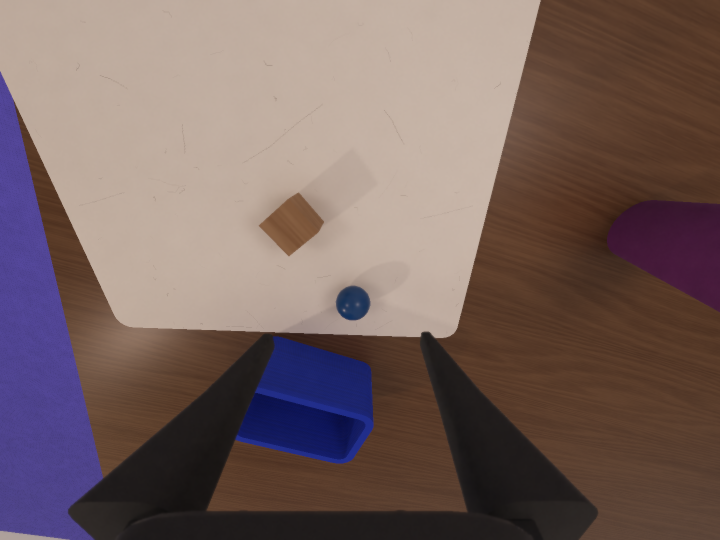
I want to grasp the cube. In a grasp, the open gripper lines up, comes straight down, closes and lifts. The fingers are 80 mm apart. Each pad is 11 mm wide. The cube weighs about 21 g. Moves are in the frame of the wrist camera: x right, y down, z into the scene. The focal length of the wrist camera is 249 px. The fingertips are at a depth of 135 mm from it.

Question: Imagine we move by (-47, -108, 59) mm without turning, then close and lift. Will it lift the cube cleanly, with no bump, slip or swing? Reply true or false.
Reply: false

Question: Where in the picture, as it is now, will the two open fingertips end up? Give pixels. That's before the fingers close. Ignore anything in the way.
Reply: (239, 181) and (341, 178)
